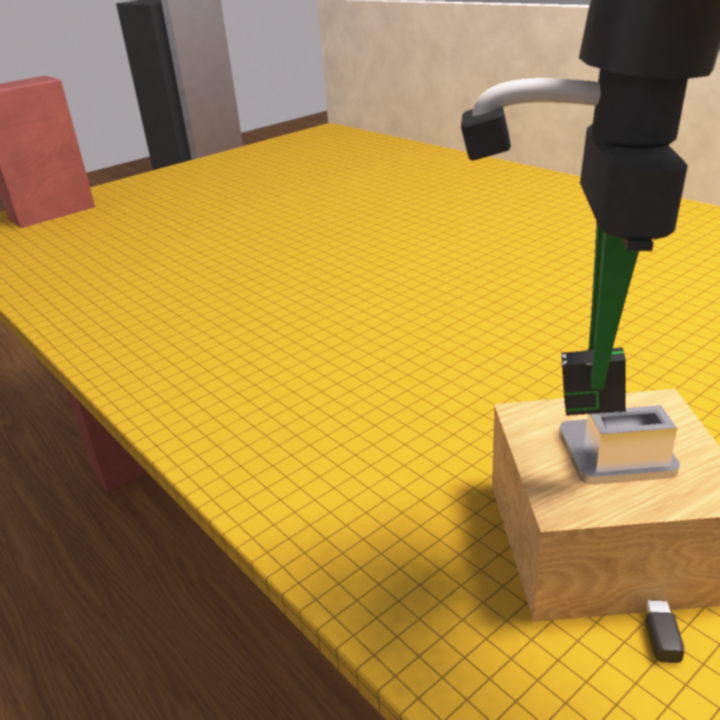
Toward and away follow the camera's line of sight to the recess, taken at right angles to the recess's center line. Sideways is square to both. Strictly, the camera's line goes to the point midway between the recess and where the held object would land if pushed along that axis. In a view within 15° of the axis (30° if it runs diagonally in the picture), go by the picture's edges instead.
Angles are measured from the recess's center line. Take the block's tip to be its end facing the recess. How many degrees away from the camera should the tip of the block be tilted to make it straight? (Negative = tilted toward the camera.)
-10°
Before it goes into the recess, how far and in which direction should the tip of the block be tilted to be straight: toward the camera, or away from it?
10° toward the camera
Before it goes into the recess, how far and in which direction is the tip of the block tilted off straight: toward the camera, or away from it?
10° away from the camera
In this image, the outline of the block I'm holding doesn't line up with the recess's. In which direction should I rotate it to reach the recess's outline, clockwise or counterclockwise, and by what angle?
Counterclockwise, 11°.
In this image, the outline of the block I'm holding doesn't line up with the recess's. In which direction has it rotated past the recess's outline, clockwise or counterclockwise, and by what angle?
Clockwise, 11°.
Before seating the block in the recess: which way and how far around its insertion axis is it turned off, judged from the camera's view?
clockwise 11°
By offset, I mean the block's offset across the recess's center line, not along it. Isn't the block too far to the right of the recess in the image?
No
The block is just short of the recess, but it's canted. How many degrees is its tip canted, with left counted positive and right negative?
-5°
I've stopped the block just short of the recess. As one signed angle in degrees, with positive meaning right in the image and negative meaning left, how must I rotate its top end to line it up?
5°
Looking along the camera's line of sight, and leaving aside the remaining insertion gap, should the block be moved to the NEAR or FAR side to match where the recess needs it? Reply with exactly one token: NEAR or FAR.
FAR
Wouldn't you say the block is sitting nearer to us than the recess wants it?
Yes
